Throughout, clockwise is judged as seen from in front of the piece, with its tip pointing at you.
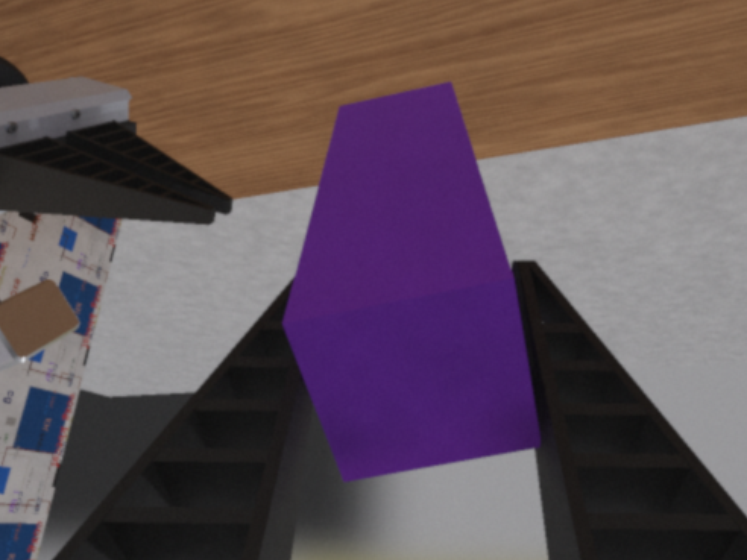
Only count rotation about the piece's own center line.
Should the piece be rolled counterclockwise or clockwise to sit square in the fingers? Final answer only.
Counterclockwise
